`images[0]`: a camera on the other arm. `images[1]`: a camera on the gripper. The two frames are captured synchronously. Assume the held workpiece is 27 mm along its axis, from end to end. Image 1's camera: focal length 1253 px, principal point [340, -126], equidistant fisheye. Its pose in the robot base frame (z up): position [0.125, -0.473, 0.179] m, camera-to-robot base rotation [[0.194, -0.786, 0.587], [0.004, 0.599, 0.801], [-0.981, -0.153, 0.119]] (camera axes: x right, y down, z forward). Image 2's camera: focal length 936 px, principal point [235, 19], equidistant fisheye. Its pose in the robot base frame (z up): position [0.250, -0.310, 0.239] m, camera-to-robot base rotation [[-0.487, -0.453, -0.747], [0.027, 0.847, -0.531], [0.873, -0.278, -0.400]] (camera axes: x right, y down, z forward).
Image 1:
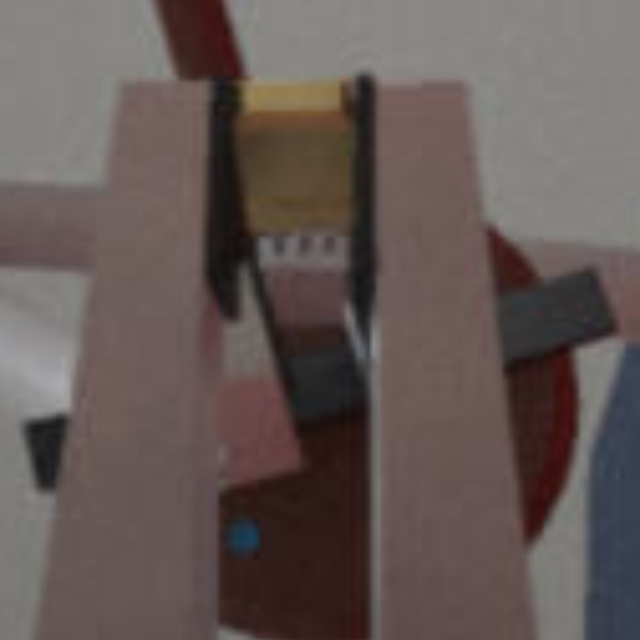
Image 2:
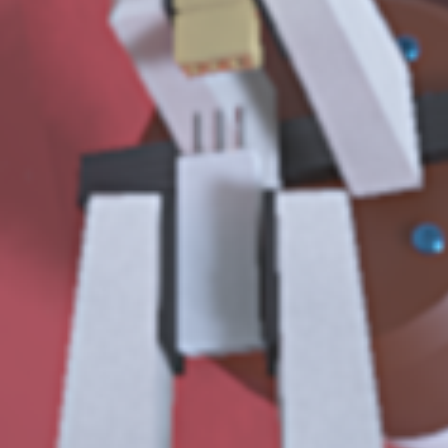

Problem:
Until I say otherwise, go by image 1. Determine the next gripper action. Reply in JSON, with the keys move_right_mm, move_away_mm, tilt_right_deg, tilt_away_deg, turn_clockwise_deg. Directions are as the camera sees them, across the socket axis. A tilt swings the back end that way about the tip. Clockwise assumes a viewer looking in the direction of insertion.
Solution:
{"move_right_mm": 0.1, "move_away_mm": -0.2, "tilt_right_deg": 0, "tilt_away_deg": 0, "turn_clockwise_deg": 0}

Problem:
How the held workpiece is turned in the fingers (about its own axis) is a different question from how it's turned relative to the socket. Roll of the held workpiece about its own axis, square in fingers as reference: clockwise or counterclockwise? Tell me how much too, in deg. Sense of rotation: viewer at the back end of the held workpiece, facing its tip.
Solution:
Counterclockwise, 14 deg

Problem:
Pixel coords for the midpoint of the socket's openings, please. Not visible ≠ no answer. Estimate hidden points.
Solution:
[301, 211]

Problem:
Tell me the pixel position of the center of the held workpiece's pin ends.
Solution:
[302, 231]

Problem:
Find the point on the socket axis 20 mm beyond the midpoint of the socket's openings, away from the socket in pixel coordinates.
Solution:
[307, 276]

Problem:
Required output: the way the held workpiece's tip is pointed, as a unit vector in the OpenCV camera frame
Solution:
[-0.01, -0.60, -0.80]

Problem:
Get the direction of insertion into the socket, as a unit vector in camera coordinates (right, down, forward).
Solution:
[0.00, -0.60, -0.80]

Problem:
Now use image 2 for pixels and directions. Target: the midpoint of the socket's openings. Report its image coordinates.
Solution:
[217, 66]

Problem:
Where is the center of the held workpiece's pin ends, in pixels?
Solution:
[218, 111]

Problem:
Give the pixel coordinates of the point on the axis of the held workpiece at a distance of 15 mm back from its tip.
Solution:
[221, 236]

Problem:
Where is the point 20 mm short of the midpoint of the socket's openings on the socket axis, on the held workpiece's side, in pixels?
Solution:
[220, 228]

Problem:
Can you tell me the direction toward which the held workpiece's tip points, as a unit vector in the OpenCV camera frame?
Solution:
[-0.02, -0.85, 0.53]

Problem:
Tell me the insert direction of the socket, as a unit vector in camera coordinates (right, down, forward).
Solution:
[-0.03, -0.84, 0.54]

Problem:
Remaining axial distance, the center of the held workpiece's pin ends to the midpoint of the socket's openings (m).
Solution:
0.006 m

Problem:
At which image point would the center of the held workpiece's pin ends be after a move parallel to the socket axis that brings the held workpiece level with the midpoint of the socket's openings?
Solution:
[217, 65]

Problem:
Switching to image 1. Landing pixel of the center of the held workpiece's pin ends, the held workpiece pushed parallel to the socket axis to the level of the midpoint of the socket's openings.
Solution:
[300, 209]
